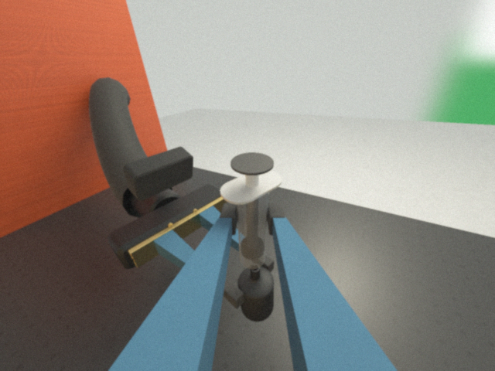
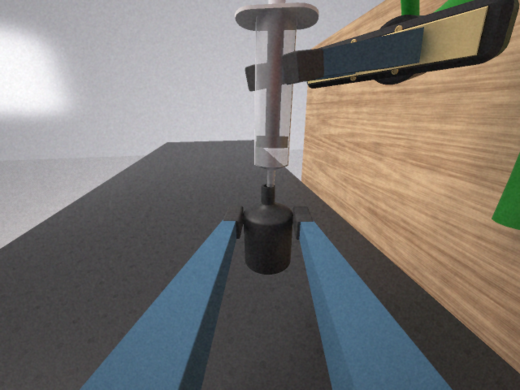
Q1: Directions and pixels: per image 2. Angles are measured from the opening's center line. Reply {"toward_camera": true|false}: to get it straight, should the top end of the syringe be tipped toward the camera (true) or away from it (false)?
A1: {"toward_camera": true}
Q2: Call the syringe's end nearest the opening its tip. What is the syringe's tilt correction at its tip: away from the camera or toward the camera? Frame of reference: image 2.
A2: The tip needs 5° away from the camera.
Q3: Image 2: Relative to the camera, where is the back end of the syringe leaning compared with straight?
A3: Away from the camera
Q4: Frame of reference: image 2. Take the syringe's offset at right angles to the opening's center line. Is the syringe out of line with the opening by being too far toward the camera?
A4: Yes
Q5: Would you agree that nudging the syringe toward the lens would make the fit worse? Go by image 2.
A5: Yes
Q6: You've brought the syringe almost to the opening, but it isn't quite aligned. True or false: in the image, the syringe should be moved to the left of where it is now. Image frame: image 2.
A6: True
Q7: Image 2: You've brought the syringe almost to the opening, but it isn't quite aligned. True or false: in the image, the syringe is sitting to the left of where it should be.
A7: False
